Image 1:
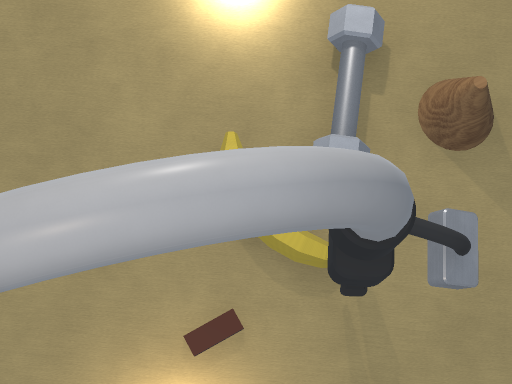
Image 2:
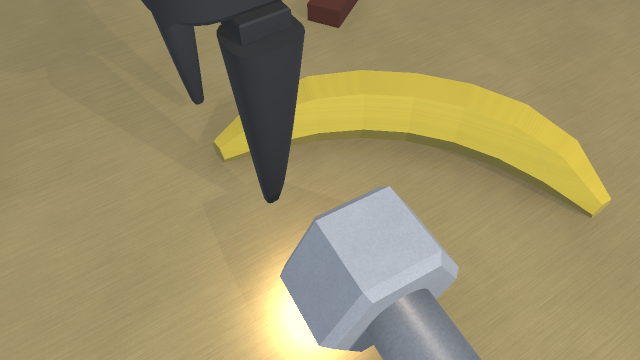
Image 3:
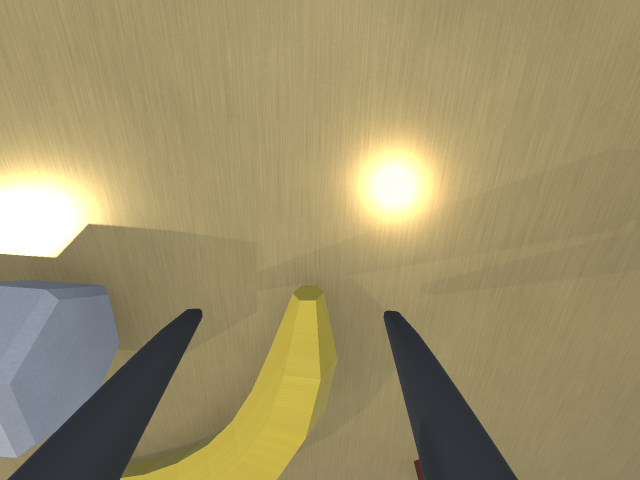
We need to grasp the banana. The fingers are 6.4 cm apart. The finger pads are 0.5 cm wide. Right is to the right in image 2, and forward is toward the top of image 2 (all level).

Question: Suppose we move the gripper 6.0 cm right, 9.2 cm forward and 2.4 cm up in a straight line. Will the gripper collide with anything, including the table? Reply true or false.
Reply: true
